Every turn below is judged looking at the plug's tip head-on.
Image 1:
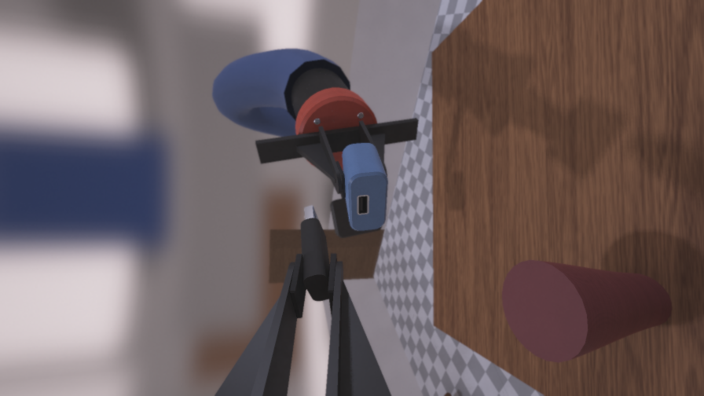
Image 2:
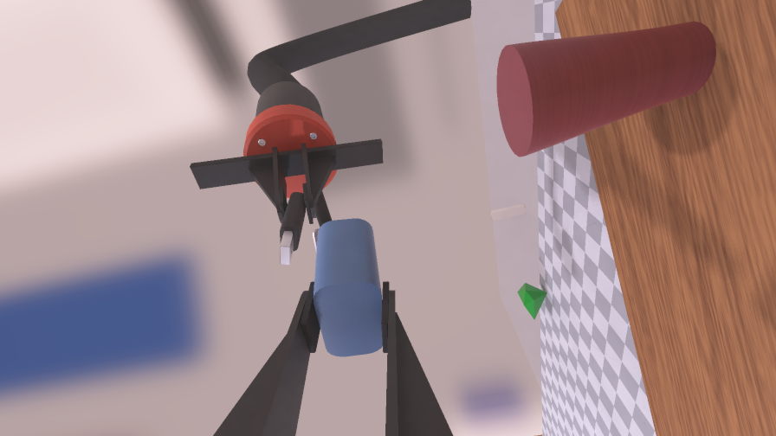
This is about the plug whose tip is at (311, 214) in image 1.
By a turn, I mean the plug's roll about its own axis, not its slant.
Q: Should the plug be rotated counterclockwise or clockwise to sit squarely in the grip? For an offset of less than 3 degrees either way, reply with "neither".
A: counterclockwise
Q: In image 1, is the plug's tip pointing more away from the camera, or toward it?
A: away
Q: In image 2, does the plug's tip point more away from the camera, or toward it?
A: toward
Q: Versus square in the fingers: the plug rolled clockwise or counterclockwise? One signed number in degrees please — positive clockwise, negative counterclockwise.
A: 12
